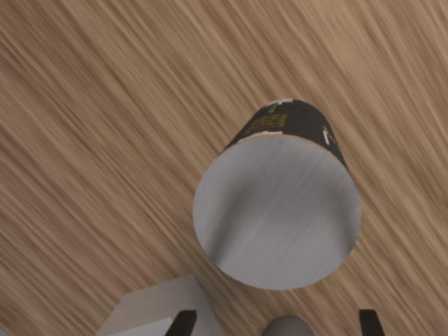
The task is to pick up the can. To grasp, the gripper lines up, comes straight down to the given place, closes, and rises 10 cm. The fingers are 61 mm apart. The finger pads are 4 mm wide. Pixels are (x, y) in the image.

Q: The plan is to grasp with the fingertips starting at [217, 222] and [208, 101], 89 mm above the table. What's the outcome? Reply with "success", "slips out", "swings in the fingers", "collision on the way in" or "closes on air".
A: slips out
